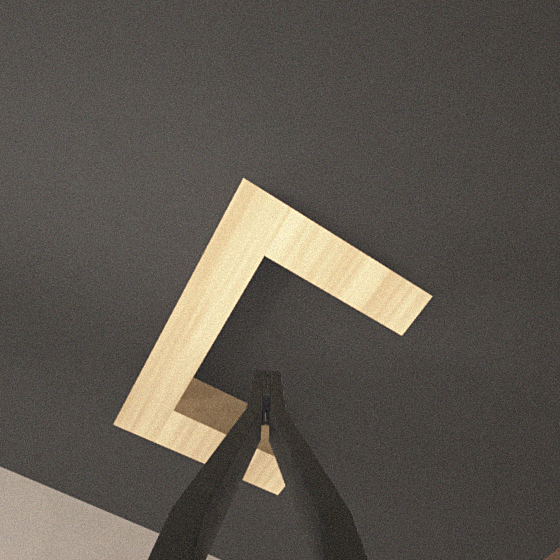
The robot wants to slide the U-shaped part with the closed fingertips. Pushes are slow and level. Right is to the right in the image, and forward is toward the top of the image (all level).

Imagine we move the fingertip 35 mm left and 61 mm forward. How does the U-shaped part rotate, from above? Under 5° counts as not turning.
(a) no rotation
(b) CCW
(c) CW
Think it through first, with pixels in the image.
The push goes from (267, 385) to (197, 283).
In the image, it goes mostly up.
The center of mass is at (245, 338). Projected to the push's height, it's at (243, 347).
The push's line passes through the center of mass.
Pushing up, through the center of mass, slides it with almost no turn.
Answer: a

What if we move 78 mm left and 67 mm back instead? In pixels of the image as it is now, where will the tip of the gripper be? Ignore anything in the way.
(144, 478)

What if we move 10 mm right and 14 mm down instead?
(283, 370)

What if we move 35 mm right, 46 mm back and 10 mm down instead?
(322, 435)

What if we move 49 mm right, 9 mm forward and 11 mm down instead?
(347, 359)

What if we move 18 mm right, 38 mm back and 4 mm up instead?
(298, 443)
